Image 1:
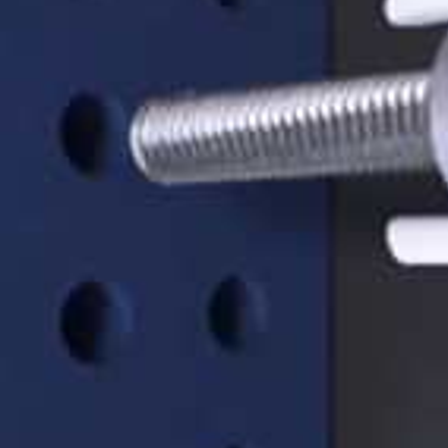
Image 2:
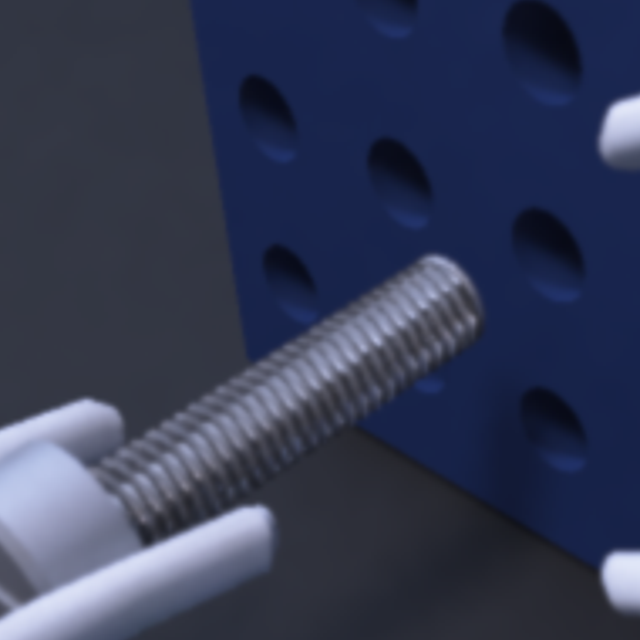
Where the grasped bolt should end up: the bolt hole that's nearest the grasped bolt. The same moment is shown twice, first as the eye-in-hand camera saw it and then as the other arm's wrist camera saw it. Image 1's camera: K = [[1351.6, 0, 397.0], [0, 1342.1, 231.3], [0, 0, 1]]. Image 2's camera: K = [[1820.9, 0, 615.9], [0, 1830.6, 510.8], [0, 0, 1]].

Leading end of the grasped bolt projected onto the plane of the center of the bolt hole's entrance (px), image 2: [538, 249]
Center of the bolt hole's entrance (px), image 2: [548, 255]
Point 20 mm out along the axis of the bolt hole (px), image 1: [188, 125]
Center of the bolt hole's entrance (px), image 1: [96, 133]
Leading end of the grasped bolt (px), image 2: [452, 298]
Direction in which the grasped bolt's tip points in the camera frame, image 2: [0.66, -0.52, 0.54]
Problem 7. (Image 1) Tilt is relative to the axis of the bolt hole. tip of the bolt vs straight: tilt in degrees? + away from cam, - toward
-3°
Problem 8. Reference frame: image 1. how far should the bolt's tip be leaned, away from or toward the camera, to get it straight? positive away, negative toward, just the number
+3°
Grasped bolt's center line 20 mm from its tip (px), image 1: [271, 131]
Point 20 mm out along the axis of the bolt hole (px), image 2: [430, 322]
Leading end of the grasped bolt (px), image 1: [162, 140]
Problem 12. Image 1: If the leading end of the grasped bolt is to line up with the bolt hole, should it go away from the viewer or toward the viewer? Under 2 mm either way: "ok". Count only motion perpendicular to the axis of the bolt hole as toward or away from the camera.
ok
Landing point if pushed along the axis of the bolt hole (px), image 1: [96, 145]
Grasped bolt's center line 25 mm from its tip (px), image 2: [294, 401]
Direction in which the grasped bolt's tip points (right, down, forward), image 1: [-0.79, 0.01, 0.61]
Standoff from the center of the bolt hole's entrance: 14.7 mm
